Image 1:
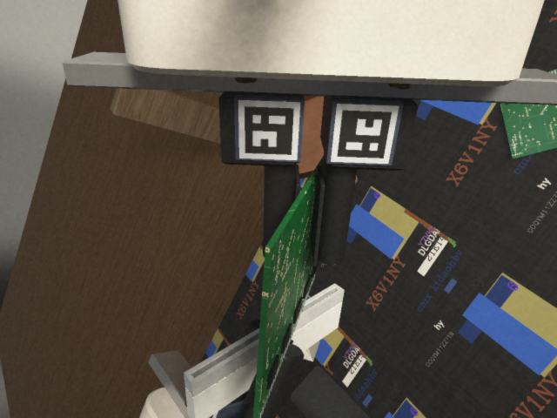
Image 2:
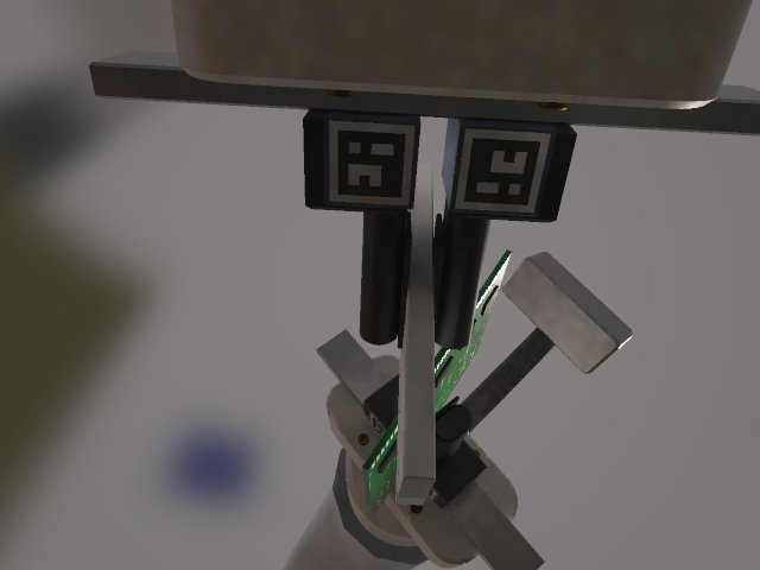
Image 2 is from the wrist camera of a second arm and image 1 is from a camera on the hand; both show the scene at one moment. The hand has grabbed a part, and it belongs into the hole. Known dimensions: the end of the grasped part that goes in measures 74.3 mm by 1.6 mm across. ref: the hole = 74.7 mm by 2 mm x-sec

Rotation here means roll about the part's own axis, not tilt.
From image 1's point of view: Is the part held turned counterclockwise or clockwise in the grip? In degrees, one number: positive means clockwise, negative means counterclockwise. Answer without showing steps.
17

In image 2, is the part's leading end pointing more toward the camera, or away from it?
toward
